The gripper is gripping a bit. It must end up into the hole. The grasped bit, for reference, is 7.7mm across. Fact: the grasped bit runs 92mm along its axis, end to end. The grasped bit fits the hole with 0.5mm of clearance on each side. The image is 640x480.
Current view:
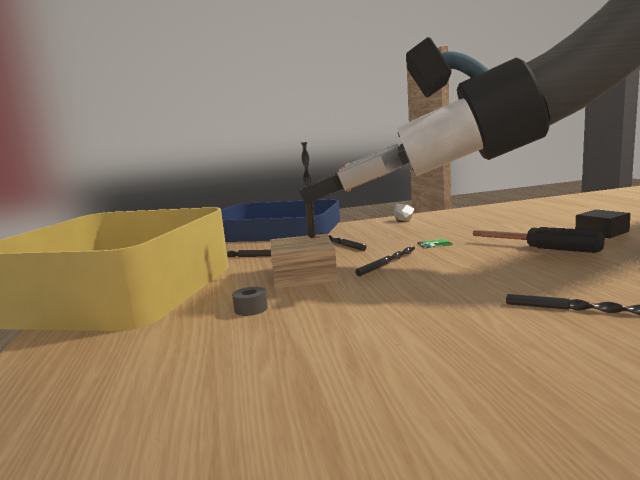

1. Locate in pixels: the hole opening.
(314, 237)

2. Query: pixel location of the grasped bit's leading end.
(311, 236)

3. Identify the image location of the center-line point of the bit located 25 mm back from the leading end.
(309, 211)

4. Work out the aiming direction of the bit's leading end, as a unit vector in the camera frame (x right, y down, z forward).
[0.07, 0.96, 0.26]

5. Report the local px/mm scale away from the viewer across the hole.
0.2

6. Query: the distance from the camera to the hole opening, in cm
48.0 cm

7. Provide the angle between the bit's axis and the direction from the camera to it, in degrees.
75.6

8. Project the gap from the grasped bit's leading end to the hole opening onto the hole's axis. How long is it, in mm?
0.2 mm

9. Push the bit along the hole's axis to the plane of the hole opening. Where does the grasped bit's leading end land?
(311, 236)

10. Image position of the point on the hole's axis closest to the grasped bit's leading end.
(314, 236)

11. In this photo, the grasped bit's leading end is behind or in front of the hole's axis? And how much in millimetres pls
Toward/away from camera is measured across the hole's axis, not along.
Can't tell exactly from this view: probably between 4.0 mm in front and 14.0 mm behind. I'd look again from closer, or from another side.
